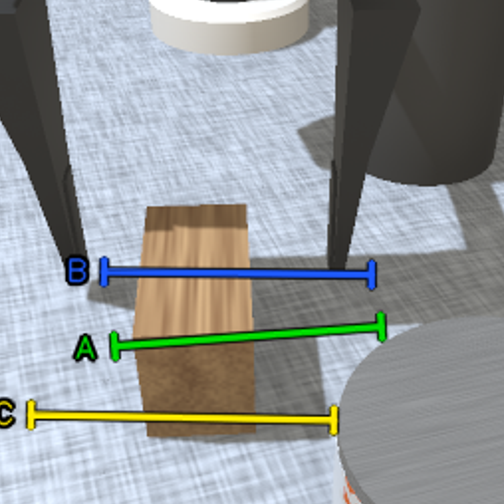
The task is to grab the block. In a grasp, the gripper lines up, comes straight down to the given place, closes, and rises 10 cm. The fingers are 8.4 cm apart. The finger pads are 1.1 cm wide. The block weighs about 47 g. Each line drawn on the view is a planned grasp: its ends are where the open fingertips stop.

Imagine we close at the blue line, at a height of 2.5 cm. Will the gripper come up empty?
No
